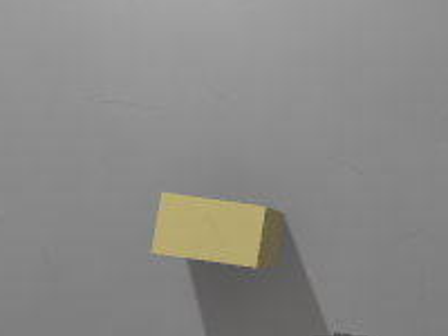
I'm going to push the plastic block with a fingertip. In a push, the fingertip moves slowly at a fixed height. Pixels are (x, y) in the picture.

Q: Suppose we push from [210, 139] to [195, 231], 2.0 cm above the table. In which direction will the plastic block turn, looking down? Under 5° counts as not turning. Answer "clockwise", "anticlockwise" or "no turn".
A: anticlockwise
